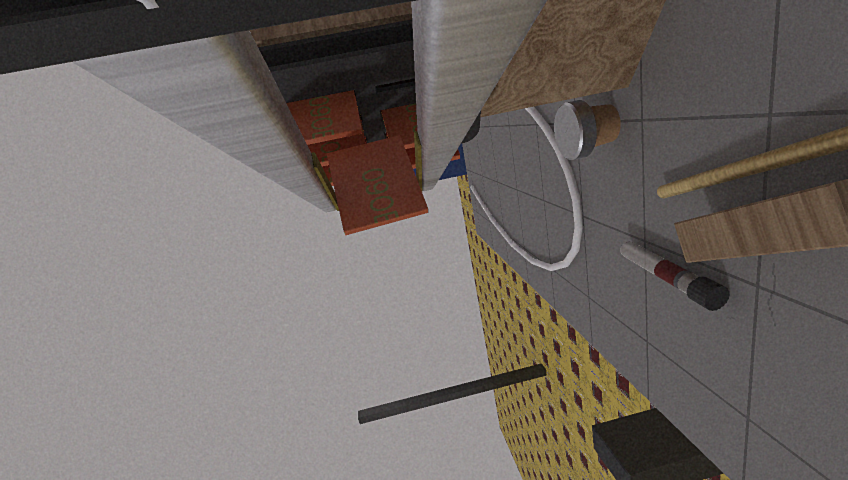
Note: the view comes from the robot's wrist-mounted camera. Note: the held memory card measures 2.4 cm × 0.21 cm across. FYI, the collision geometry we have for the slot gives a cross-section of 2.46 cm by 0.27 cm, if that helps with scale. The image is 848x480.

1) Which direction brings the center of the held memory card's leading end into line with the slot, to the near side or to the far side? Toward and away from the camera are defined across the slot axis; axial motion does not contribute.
Near side
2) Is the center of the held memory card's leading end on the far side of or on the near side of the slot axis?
Far side
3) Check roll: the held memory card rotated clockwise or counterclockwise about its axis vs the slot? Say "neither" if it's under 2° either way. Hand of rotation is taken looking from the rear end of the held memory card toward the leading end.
neither
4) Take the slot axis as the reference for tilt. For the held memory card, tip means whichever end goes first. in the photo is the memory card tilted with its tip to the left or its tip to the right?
left
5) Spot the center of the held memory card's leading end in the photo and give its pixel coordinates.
(364, 146)
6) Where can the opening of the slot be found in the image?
(411, 83)
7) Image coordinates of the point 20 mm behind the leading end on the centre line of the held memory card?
(377, 191)
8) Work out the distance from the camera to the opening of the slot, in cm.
14.2 cm
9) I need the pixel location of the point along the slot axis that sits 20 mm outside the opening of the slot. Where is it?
(425, 120)
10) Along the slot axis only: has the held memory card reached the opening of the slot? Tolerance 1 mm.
No
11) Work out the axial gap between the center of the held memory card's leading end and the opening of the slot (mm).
20
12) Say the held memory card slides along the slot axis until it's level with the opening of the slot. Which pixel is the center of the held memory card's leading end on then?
(356, 107)
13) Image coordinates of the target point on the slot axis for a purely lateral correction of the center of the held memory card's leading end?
(425, 120)
